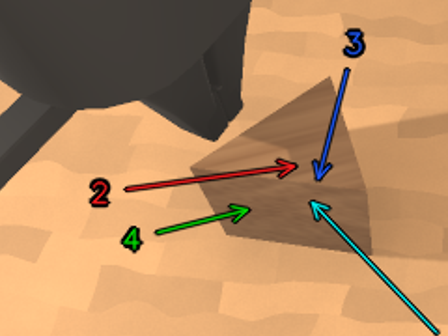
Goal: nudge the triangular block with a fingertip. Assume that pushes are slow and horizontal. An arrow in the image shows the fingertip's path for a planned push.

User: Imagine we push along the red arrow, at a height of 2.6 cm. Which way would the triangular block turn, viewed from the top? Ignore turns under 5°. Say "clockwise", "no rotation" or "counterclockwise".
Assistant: counterclockwise
